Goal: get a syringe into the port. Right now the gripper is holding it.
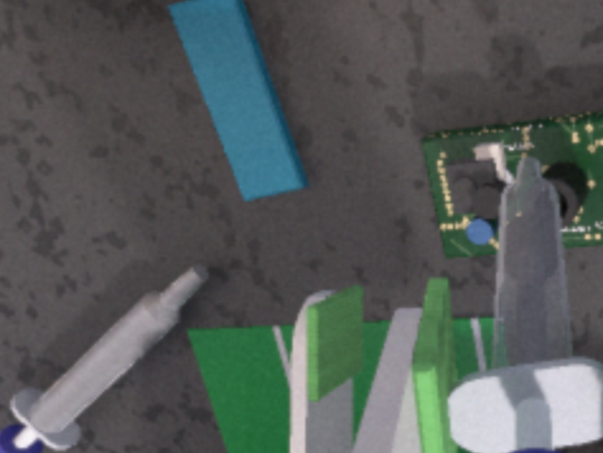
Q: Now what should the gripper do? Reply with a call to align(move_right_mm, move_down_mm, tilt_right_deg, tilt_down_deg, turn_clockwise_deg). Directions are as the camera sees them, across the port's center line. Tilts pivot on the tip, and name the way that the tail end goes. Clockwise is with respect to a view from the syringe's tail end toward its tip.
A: align(4.0, 7.4, -12, -8, 0)
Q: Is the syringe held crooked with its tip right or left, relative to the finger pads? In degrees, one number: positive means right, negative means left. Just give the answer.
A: 0
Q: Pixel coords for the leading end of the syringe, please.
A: (529, 167)
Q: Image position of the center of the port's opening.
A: (551, 205)
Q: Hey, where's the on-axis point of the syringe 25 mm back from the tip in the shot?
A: (530, 223)
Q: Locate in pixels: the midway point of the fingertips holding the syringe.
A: (532, 350)
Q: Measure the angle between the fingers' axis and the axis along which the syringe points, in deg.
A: 0
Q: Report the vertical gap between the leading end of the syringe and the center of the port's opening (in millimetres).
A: 1.3
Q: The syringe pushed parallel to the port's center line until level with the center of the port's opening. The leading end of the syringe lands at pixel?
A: (530, 166)
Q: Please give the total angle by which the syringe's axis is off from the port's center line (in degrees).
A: 14
